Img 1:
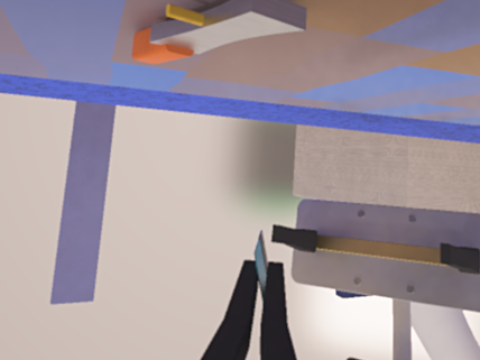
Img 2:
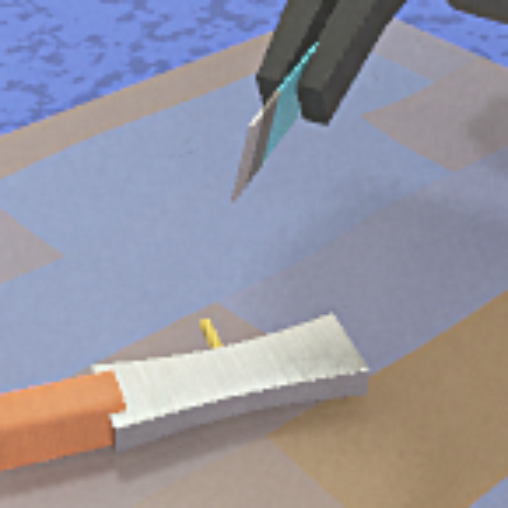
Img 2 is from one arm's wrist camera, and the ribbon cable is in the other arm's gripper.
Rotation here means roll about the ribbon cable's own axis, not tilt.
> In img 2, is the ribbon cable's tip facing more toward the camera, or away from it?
toward
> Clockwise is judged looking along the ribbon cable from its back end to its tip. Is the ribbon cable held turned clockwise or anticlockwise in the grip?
anticlockwise
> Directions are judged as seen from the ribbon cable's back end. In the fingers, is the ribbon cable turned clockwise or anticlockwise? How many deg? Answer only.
14 degrees anticlockwise
